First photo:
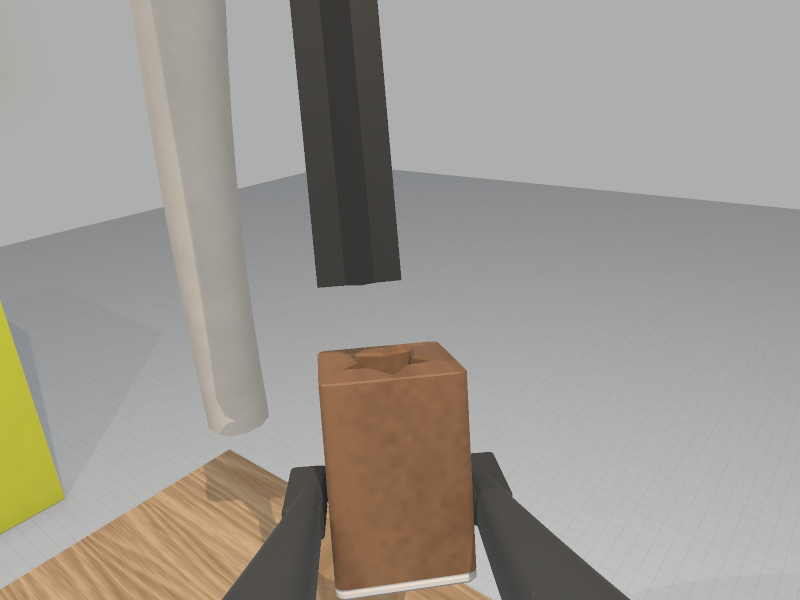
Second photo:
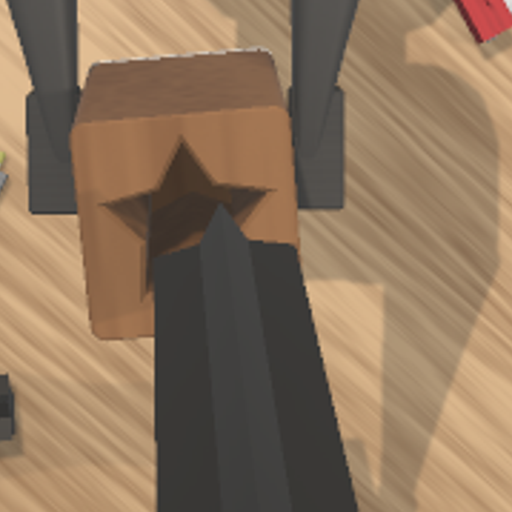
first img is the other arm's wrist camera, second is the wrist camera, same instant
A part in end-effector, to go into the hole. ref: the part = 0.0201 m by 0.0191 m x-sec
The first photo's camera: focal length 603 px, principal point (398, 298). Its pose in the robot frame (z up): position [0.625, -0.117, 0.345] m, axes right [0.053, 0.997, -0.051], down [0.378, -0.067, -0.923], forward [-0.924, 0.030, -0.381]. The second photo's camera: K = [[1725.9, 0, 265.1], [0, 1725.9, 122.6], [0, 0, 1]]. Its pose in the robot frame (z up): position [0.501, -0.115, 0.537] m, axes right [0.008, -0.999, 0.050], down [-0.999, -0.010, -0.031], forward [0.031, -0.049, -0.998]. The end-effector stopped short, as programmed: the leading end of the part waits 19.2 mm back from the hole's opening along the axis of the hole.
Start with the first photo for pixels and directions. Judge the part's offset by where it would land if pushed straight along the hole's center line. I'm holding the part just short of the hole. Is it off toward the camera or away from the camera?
It's off away from the camera.
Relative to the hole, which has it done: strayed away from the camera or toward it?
away
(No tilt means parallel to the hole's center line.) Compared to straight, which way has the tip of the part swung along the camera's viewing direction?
Toward the camera
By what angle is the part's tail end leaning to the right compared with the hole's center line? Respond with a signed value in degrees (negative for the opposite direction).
-1
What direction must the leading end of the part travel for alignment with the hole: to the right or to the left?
right
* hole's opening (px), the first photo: (385, 360)
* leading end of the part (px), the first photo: (358, 283)
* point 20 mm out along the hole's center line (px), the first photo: (380, 279)
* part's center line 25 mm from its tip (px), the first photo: (349, 179)
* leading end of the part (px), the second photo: (226, 272)
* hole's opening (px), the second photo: (189, 225)
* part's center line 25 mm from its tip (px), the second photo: (235, 344)
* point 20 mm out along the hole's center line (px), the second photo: (189, 265)
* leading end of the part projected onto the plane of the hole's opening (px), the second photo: (223, 233)
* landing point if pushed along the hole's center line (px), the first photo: (364, 360)
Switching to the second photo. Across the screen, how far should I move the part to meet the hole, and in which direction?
5.1 mm to the left
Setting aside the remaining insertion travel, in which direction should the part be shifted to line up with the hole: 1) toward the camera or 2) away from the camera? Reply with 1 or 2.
1
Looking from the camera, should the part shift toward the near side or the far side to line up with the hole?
Near side
